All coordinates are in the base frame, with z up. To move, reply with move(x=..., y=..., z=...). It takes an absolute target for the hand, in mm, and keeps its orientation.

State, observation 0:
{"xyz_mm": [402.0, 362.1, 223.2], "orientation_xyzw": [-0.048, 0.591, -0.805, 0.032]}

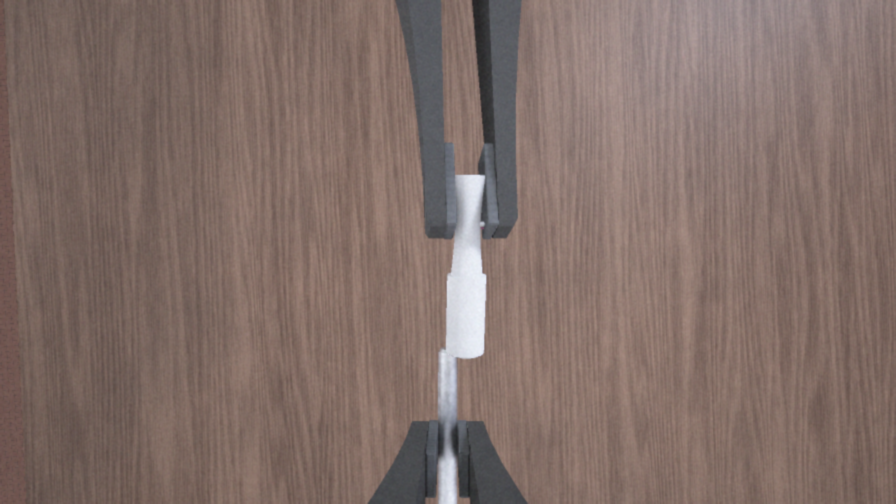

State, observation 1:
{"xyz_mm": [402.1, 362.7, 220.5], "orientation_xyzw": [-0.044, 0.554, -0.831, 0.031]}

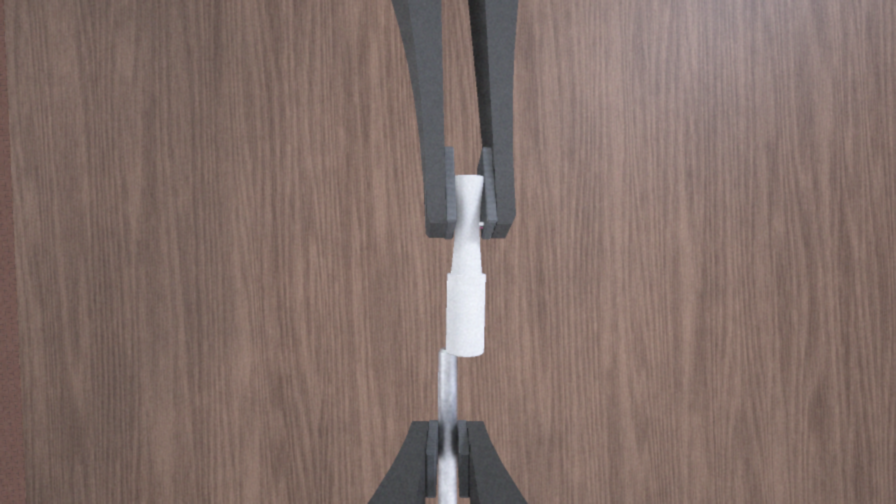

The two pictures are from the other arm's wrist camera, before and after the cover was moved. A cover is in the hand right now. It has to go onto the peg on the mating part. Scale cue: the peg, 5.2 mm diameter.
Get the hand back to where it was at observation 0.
move(x=402.0, y=362.1, z=223.2)
